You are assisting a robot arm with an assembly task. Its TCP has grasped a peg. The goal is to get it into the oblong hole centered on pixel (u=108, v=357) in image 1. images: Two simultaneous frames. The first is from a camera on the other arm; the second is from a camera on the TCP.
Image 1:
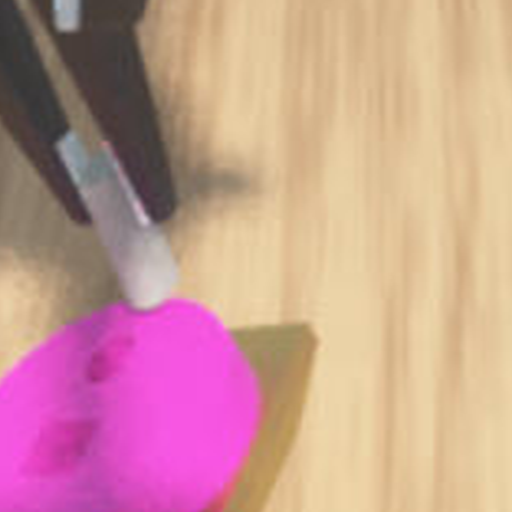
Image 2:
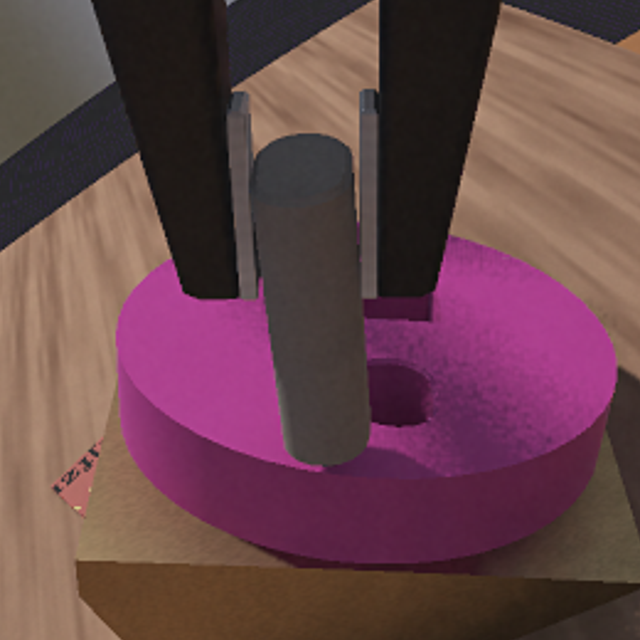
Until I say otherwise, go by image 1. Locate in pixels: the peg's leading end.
(155, 291)

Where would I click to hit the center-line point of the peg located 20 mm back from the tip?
(128, 225)

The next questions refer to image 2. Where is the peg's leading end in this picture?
(327, 427)

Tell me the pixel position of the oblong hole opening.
(392, 390)

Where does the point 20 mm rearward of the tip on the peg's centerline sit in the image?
(314, 299)

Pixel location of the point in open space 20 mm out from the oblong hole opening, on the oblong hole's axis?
(407, 264)

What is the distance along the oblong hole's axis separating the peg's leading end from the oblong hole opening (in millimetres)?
4.9

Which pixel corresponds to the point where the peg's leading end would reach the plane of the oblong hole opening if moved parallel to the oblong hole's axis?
(325, 458)

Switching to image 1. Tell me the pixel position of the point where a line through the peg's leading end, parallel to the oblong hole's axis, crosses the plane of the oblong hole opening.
(164, 305)

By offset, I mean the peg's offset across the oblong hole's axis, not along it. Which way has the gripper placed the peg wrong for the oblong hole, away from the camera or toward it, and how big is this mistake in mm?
Away from the camera, 4.6 mm.

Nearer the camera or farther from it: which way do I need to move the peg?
Nearer the camera.

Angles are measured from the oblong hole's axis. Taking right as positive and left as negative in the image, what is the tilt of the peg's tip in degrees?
-10.1°

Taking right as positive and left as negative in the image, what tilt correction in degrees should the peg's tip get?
10.1°
